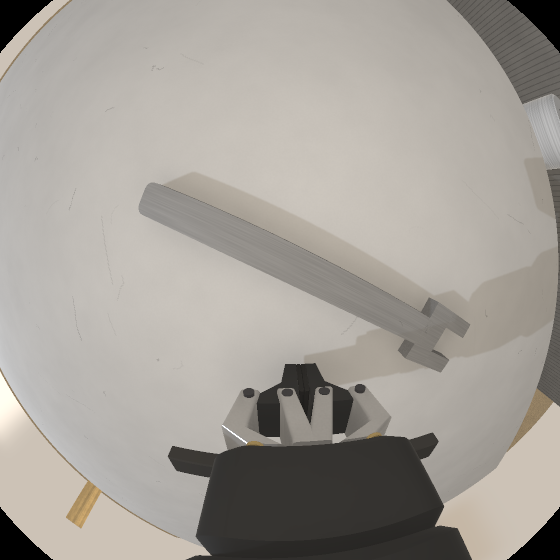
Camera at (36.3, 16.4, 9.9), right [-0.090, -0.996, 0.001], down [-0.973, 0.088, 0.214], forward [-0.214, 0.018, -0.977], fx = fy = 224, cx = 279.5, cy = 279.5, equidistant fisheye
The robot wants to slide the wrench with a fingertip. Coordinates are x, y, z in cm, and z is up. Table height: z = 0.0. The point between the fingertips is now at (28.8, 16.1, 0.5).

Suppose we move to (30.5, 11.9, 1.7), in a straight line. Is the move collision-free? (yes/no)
yes

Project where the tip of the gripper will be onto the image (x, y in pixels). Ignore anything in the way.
(388, 354)

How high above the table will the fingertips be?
1.7 cm

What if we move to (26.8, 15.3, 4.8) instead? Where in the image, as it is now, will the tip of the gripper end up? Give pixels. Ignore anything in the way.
(327, 470)

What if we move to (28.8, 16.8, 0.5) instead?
(286, 382)

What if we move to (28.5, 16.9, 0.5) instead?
(285, 386)
